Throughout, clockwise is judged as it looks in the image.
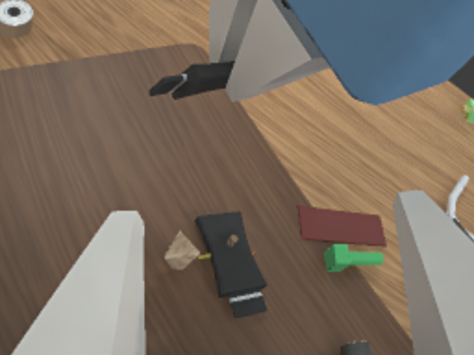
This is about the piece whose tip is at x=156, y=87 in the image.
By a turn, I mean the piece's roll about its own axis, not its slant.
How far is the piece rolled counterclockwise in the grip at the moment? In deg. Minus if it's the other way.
-15
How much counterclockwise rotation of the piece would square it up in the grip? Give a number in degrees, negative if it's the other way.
+15
